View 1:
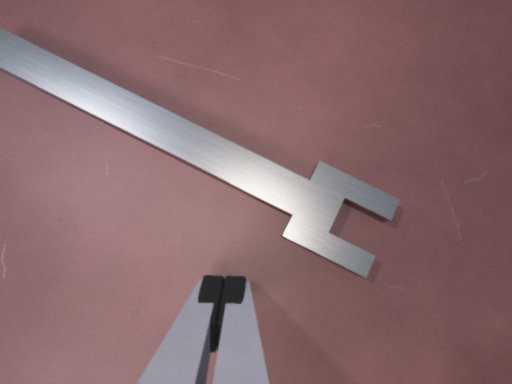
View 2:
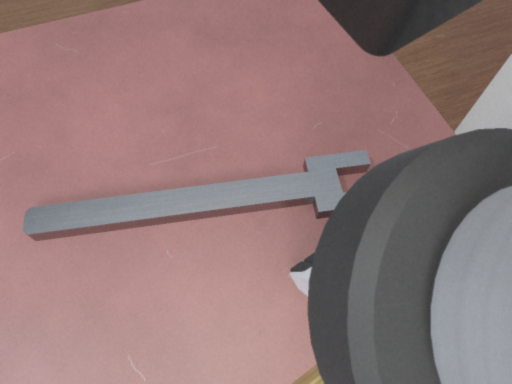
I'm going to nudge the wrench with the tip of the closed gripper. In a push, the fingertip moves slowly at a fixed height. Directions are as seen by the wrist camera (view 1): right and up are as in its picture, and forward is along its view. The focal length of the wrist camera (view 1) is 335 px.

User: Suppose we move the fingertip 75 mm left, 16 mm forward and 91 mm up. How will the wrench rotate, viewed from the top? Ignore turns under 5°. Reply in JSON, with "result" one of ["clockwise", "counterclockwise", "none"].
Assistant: {"result": "clockwise"}

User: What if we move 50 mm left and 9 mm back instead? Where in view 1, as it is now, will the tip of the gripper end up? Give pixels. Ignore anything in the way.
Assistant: (84, 294)

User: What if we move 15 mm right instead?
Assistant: (264, 288)
